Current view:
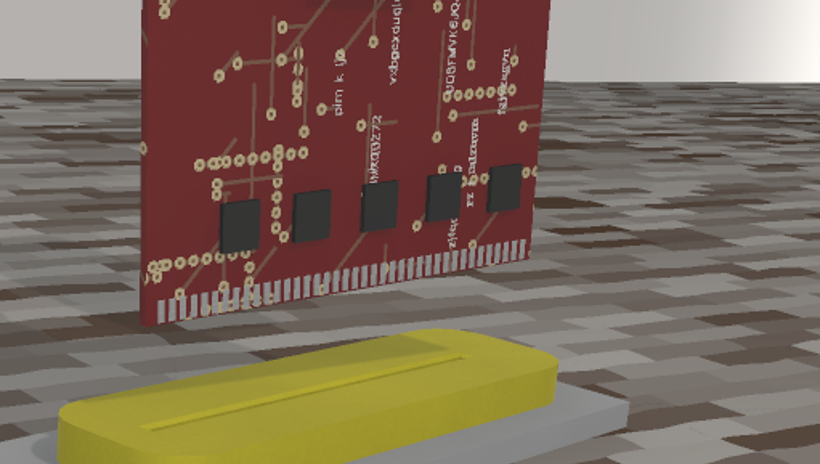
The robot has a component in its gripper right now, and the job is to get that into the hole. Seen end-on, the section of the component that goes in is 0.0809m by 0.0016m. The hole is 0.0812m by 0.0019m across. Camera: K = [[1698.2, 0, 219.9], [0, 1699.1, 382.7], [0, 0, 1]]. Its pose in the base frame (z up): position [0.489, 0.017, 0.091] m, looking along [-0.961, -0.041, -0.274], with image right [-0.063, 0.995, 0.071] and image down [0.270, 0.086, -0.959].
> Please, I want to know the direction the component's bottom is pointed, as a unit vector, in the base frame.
[-0.05, 0.05, -1.00]
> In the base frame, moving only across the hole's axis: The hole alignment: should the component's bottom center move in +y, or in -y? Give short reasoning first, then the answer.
Move right ≈ -3.0 mm, along [0.02, 1.00, 0.00]
Move away from the camera ≈ 1.8 mm, along [-1.00, 0.02, 0.00]
y: -3.0 × 1.0 + 1.8 × 0.02 = -3.0 mm
So: -y
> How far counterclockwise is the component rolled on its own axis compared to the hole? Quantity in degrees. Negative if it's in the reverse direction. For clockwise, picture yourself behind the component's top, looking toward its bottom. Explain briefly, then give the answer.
Across its bottom, its midline runs from (152, 325) to (518, 260)
Matched to the hole, that would run from (182, 336) to (487, 251)
So it's rolled about 11° clockwise
So: -11
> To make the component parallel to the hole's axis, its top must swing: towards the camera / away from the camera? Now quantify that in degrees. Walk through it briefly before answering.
If it were straight, the component would be seen about 78° from end-on
It's seen about 74° from end-on
Its top leans 78 - 74 = 4° towards the camera, so its bottom points away from the camera
So: Away, 4 degrees
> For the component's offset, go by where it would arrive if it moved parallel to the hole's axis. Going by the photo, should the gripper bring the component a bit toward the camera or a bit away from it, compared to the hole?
A bit away from the camera, 1.8 mm.
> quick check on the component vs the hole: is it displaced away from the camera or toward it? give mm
toward the camera, 1.8 mm
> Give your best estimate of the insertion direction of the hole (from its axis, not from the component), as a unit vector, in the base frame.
[0.00, 0.00, -1.00]
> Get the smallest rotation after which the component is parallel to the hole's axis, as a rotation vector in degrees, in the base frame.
[-3, -3, 0]
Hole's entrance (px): (322, 387)
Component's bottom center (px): (349, 290)
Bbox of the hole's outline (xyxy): [151, 354, 464, 428]
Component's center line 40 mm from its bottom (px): (361, 45)
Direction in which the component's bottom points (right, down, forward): [-0.02, 0.95, 0.32]
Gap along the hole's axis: 17.6 mm
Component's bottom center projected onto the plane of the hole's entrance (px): (339, 392)
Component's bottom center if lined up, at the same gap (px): (331, 286)
